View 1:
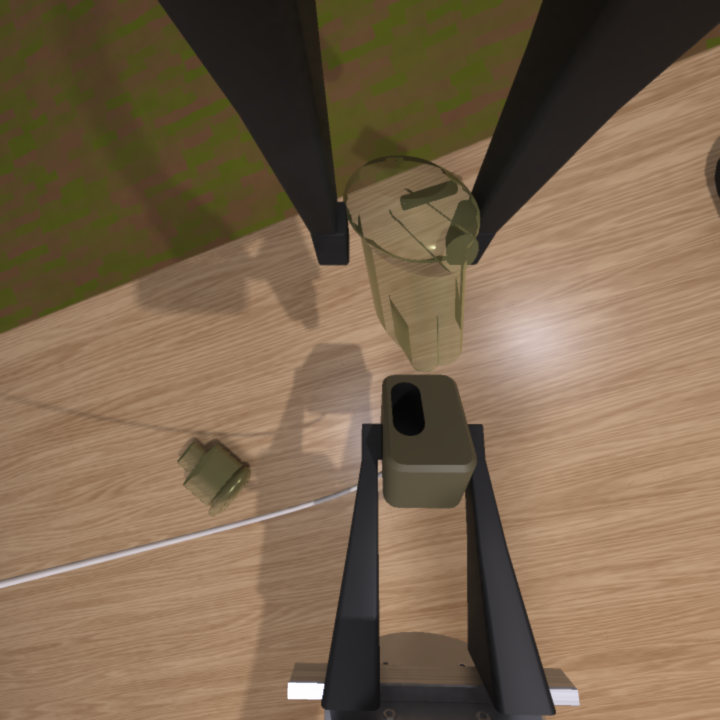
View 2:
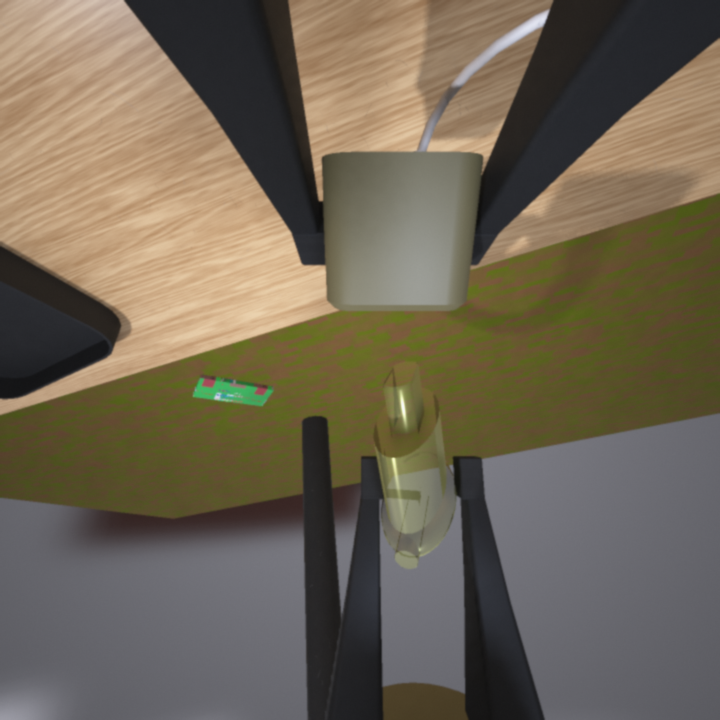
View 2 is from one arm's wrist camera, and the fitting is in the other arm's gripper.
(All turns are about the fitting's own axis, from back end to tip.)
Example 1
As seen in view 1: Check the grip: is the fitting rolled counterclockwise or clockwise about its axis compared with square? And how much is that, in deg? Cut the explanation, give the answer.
counterclockwise, 18°
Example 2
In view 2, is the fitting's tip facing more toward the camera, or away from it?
toward
